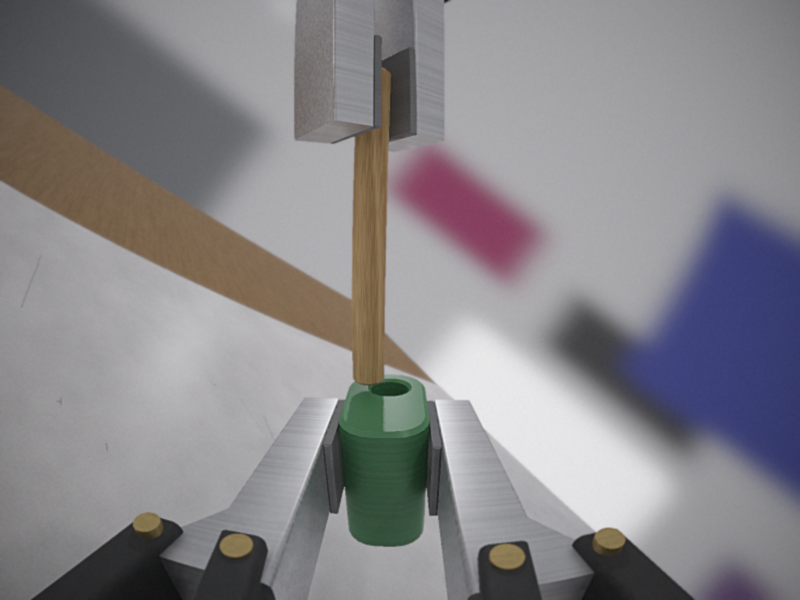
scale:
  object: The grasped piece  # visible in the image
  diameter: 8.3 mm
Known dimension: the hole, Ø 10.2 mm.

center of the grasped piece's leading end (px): (368, 380)
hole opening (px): (389, 387)
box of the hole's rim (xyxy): [370, 379, 408, 395]
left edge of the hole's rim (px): (370, 387)
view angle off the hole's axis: 65 degrees
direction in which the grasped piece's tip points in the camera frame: [-0.02, 0.98, 0.19]
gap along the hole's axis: 2.4 mm
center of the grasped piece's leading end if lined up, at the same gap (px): (389, 378)
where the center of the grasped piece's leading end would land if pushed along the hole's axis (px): (368, 388)

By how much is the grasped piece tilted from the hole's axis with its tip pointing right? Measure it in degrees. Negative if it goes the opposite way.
-1

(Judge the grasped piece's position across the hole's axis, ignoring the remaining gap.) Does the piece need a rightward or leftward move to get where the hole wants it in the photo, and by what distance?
Rightward, 5.6 mm

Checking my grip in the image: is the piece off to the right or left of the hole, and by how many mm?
Left, 5.6 mm
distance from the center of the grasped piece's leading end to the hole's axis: 5.7 mm
